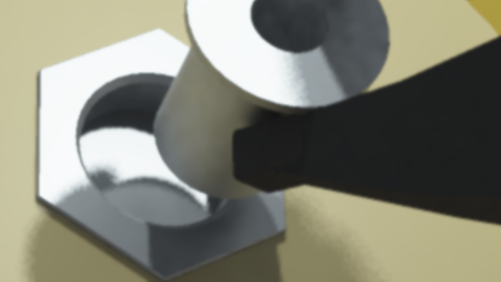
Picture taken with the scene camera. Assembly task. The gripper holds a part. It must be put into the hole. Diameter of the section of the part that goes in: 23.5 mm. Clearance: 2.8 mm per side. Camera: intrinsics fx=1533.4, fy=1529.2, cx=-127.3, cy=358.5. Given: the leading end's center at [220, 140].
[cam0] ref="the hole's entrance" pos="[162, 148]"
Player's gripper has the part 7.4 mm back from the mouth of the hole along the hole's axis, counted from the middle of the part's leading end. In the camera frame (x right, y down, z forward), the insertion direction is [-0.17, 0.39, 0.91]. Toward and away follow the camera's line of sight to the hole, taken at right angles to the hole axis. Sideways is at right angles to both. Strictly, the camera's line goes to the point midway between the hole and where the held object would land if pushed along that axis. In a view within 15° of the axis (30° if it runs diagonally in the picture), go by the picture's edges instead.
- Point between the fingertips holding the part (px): [247, 50]
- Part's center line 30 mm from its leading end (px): [281, 33]
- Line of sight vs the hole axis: 37 deg
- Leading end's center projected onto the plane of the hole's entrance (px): [204, 162]
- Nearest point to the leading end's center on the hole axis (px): [177, 126]
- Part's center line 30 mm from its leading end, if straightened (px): [292, 39]
